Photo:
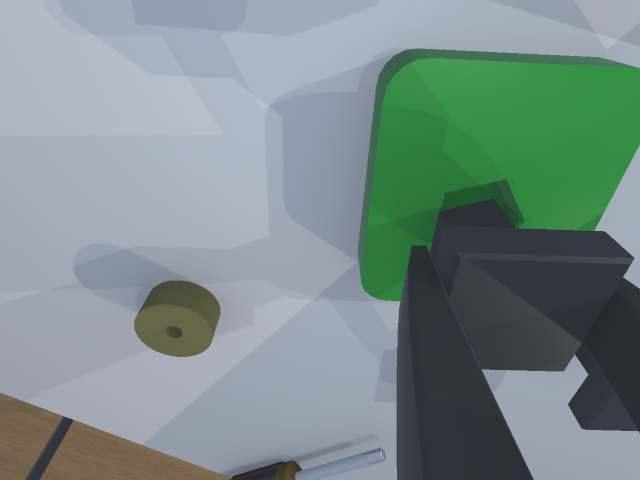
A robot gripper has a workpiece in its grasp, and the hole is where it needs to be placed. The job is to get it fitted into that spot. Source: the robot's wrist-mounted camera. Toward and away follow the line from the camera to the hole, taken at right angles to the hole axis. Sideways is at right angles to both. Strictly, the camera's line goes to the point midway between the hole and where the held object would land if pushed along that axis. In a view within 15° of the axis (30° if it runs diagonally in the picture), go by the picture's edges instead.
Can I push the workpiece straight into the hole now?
No. Move the workpiece 4.3 mm right and 1.3 mm toward the camera. Then push it straight in.
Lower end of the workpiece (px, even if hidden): (467, 231)
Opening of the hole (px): (476, 220)
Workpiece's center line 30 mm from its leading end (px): (502, 294)
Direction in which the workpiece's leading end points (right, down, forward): [0.00, -0.56, 0.83]
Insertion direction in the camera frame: [0.00, -0.56, 0.83]
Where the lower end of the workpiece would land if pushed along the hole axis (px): (466, 229)
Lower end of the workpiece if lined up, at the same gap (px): (478, 222)
